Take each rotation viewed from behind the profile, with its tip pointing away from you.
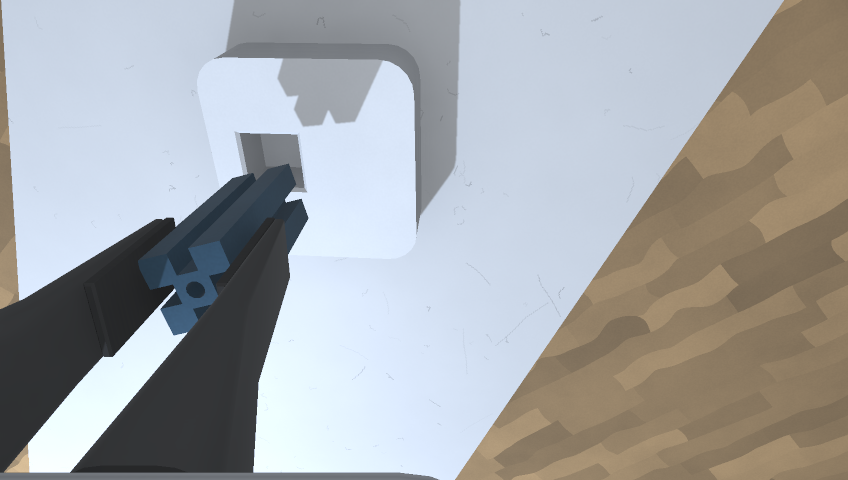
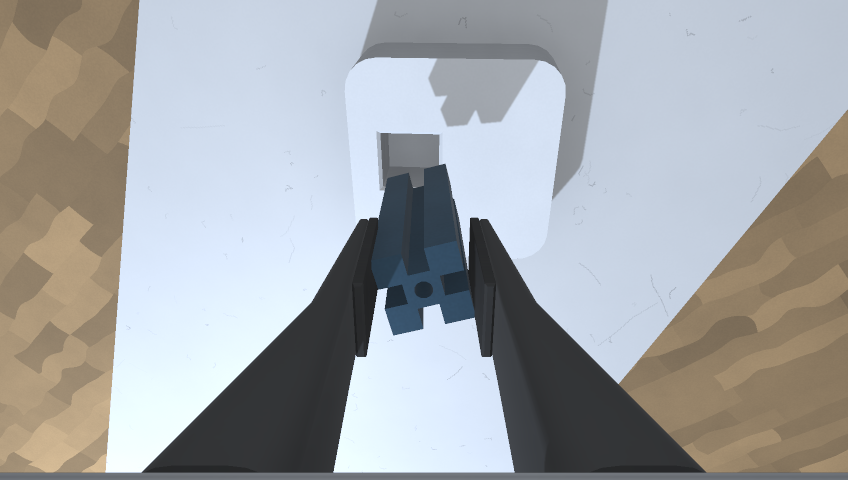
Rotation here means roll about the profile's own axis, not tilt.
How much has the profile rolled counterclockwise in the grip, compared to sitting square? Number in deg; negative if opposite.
14
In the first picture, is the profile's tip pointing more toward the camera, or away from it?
away
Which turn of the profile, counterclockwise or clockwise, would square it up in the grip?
clockwise
